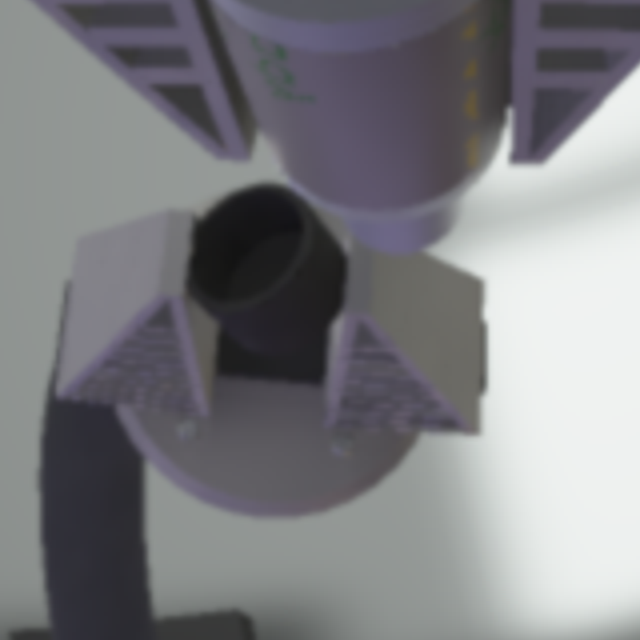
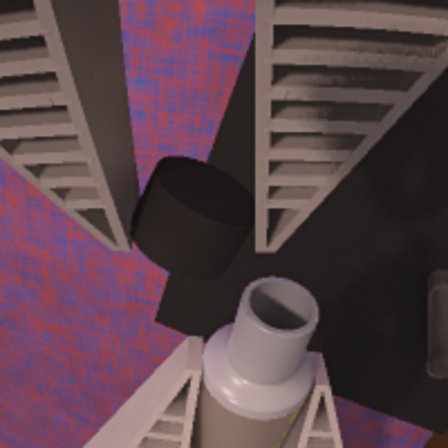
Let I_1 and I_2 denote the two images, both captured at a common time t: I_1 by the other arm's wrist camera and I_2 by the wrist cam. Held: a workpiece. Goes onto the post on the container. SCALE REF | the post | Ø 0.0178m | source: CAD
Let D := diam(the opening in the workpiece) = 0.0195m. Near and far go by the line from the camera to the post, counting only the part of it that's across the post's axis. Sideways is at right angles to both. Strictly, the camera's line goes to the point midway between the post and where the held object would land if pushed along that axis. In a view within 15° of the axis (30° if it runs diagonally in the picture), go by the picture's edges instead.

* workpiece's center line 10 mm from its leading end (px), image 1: (275, 277)

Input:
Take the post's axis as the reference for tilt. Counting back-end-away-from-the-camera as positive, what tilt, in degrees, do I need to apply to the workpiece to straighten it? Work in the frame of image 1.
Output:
15 degrees

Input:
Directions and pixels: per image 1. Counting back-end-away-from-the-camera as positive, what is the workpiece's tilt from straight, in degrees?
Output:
-15 degrees
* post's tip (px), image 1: (401, 195)
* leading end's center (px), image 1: (245, 244)
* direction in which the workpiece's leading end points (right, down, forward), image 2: [-0.49, 0.73, 0.48]
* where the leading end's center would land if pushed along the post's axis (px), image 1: (229, 217)
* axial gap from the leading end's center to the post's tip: 10 mm
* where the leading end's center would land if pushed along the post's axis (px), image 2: (174, 275)
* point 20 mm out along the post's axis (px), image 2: (306, 237)

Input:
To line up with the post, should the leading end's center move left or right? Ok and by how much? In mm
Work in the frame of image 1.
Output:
24 mm right
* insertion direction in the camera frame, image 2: [-0.23, 0.71, 0.67]
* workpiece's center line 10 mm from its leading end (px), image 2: (199, 205)

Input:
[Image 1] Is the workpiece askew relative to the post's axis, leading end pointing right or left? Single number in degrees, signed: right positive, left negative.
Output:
-11

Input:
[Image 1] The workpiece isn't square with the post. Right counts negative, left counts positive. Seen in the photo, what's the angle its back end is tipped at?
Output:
-11°
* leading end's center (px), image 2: (179, 243)
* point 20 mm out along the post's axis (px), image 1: (412, 251)
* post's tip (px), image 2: (281, 304)

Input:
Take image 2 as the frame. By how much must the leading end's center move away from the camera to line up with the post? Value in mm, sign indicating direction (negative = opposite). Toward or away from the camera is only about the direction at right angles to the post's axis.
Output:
-1

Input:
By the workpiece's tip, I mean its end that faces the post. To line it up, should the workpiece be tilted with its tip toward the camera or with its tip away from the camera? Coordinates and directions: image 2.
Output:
Tilt it 11° with its tip away from the camera.
